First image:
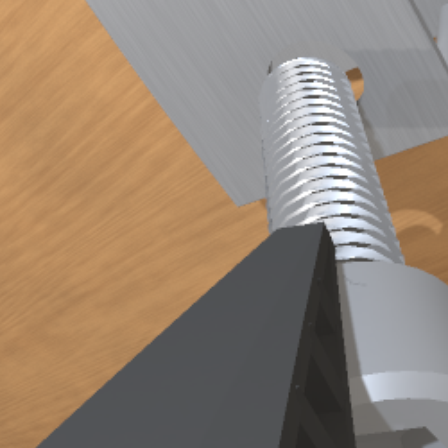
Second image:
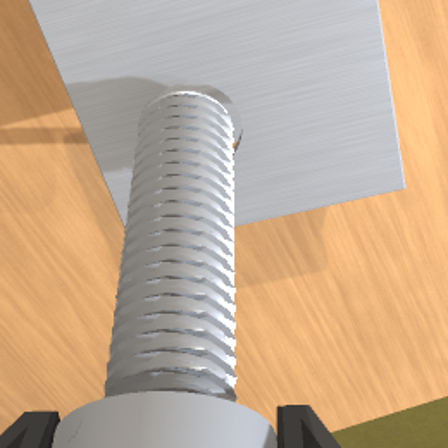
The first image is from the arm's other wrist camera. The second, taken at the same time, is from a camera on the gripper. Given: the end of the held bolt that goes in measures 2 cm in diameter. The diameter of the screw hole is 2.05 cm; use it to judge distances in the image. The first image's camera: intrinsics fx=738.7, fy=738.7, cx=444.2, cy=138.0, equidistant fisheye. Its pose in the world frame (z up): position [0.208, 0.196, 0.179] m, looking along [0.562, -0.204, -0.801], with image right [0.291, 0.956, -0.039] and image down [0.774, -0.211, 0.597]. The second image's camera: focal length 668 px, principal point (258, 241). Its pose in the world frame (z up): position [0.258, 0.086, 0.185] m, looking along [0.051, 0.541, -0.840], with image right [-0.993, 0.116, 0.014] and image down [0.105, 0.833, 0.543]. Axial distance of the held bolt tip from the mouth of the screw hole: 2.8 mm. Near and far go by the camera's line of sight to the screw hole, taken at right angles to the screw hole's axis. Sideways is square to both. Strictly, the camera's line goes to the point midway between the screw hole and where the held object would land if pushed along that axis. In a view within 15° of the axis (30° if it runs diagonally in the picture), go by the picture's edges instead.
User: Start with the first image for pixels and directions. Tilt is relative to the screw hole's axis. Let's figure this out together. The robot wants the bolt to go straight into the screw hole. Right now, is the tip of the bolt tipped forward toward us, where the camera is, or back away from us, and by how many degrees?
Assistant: Back away from us, 10 degrees.
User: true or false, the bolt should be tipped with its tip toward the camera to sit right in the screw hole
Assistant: true
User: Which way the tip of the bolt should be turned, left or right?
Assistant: It should be turned to the right.
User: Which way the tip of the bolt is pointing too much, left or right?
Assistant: It points too much to the left.
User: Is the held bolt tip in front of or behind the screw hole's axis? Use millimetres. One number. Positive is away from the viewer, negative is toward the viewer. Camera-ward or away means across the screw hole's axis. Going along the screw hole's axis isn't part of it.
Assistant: +2.1
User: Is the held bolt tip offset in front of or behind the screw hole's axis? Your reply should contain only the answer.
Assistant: behind
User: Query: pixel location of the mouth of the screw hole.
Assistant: (315, 83)
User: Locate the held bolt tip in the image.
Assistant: (305, 97)
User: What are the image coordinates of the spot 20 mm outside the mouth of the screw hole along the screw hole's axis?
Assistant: (295, 141)
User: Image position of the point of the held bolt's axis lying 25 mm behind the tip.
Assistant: (317, 164)
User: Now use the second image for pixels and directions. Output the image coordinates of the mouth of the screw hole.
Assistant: (194, 128)
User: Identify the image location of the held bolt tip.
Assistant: (186, 125)
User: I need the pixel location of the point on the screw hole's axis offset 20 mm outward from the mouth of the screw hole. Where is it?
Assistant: (187, 171)
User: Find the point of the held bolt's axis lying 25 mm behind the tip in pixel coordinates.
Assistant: (181, 214)
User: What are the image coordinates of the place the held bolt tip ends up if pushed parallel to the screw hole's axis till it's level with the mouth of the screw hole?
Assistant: (187, 120)
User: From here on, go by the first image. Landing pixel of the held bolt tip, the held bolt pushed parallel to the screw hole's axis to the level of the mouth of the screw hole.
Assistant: (308, 90)
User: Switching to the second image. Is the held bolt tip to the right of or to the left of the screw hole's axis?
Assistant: left
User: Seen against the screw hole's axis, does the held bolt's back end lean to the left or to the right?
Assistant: right
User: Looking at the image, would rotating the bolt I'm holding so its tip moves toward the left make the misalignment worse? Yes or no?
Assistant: Yes
